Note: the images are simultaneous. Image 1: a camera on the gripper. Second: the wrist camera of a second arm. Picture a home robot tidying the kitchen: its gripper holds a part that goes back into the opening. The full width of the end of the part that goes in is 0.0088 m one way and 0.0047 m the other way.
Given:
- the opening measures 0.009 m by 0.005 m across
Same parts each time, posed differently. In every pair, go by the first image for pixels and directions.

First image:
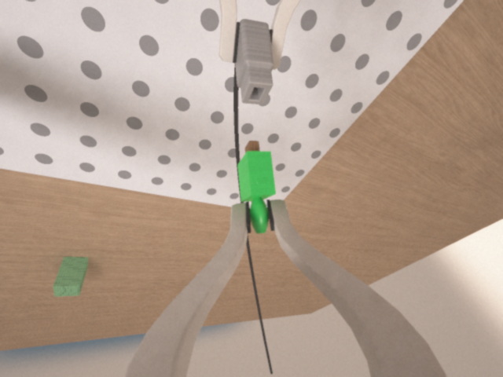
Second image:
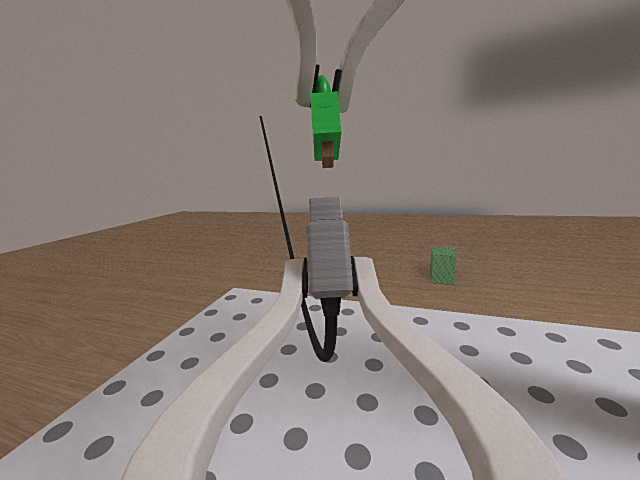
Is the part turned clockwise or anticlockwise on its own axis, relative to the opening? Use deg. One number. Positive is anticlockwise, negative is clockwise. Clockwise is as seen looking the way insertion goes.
+0.2
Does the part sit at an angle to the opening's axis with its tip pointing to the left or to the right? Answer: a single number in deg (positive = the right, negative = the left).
-0.1
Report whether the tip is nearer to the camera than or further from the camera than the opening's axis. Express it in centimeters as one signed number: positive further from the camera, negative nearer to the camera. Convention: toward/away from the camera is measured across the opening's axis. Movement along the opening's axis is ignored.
+0.64
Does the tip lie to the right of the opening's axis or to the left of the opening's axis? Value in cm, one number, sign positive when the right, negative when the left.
-0.51
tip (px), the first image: [251, 144]
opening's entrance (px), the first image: [256, 94]

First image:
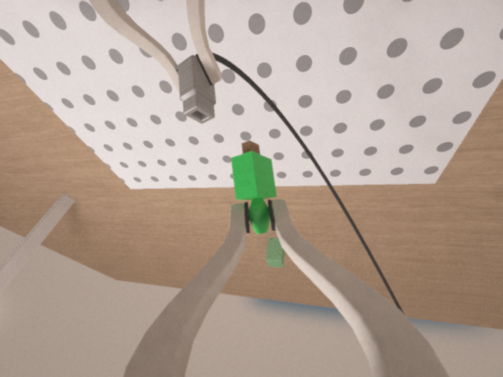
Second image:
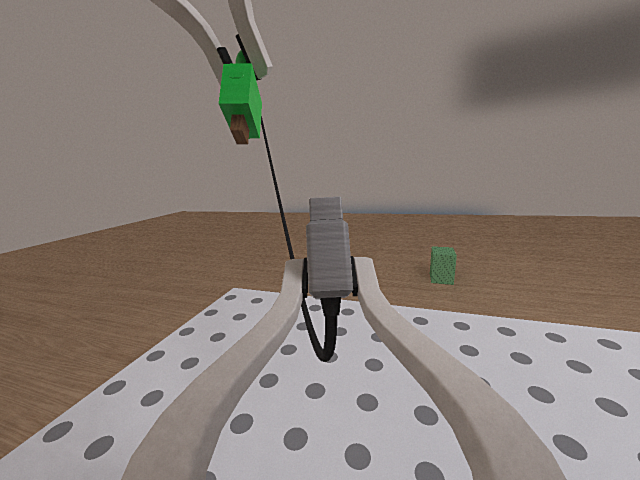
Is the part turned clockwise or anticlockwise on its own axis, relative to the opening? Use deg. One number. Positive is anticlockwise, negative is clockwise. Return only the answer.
+0.2
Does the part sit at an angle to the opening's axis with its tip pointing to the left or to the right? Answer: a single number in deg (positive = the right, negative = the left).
-0.5
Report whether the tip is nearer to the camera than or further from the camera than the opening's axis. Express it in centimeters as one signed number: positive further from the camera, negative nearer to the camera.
-2.01
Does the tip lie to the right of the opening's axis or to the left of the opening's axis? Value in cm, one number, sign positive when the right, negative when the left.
+2.50
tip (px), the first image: [250, 143]
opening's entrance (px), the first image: [199, 116]

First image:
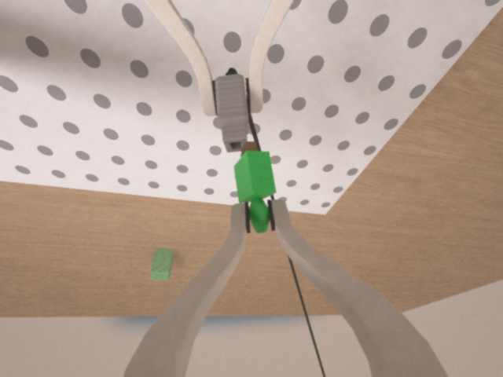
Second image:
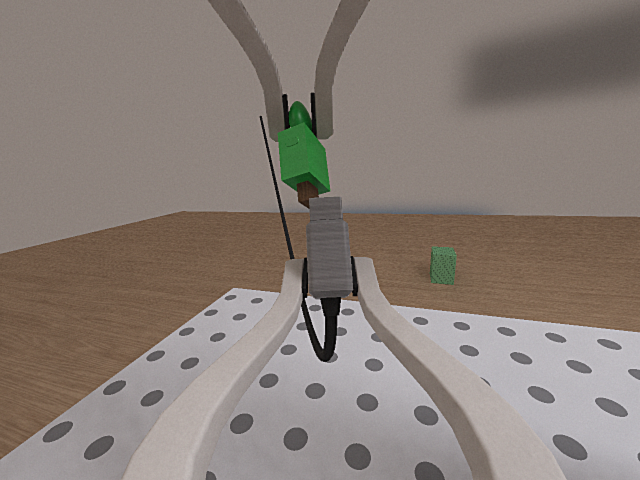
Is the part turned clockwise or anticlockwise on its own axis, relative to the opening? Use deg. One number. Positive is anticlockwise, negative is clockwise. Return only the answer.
-23.5
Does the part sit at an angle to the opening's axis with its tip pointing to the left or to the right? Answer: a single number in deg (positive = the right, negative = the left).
-3.0
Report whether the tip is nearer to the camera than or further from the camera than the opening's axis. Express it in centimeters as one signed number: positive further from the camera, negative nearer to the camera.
-0.08
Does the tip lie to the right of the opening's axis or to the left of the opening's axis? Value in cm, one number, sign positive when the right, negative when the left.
+0.58
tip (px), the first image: [248, 145]
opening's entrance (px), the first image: [236, 146]

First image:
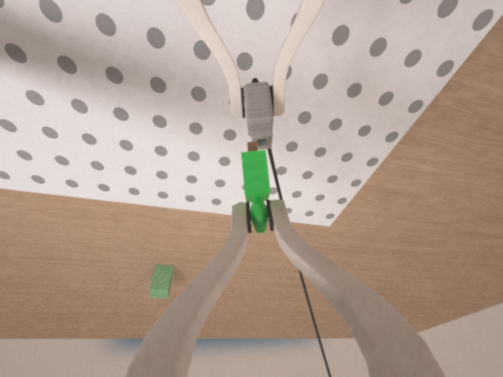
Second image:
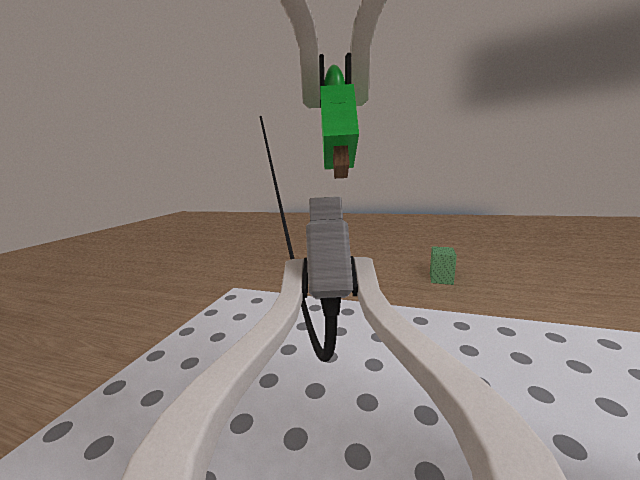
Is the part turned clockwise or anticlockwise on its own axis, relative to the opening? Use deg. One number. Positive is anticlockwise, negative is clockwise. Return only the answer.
-1.1
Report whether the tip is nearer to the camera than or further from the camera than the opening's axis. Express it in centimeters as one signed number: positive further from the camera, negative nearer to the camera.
-1.21
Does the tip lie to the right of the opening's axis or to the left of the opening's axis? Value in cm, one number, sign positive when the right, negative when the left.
-0.54
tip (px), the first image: [252, 145]
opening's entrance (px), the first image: [262, 143]

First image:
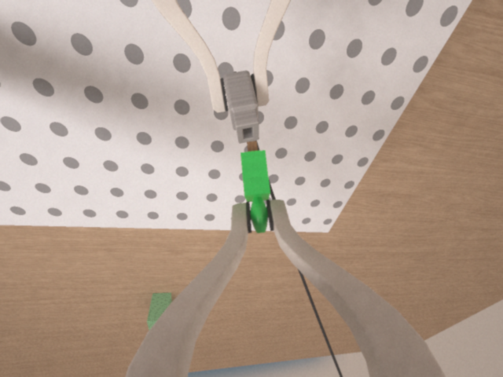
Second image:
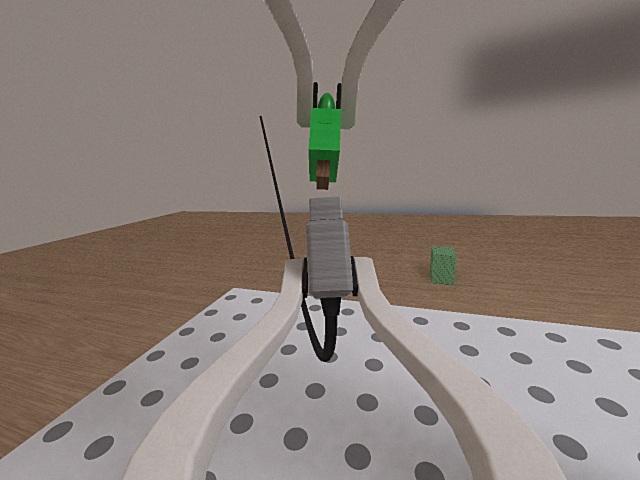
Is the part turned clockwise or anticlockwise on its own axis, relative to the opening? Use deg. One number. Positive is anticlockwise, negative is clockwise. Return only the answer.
+1.2
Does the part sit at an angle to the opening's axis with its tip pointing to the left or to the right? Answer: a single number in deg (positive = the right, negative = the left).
+6.3
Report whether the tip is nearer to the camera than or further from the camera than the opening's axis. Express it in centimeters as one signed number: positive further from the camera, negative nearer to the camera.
-0.19
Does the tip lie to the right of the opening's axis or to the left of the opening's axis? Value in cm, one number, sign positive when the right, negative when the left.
+0.06
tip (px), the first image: [252, 144]
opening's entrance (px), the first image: [248, 134]
